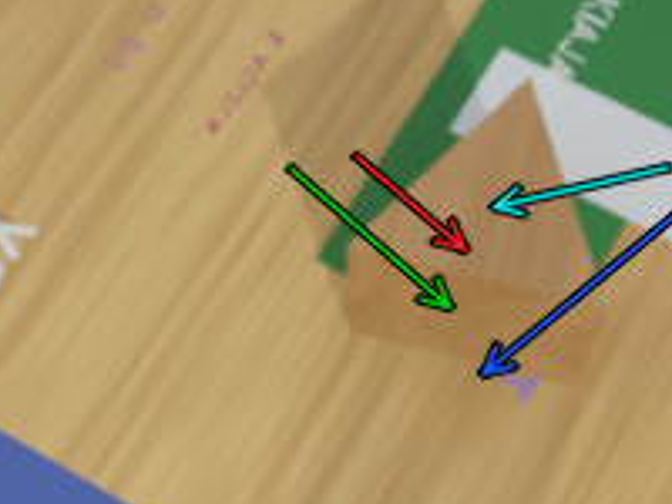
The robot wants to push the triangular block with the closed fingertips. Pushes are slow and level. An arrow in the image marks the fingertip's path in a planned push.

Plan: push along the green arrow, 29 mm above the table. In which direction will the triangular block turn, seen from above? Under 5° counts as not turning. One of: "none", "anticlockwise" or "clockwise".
anticlockwise
